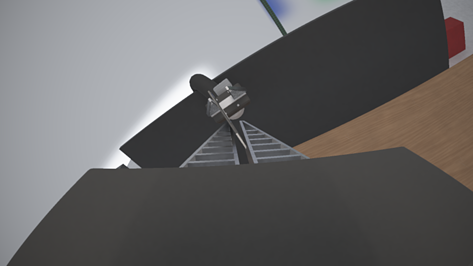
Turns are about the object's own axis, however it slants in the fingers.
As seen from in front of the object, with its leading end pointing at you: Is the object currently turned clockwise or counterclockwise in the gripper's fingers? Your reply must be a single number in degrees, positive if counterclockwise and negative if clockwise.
-31
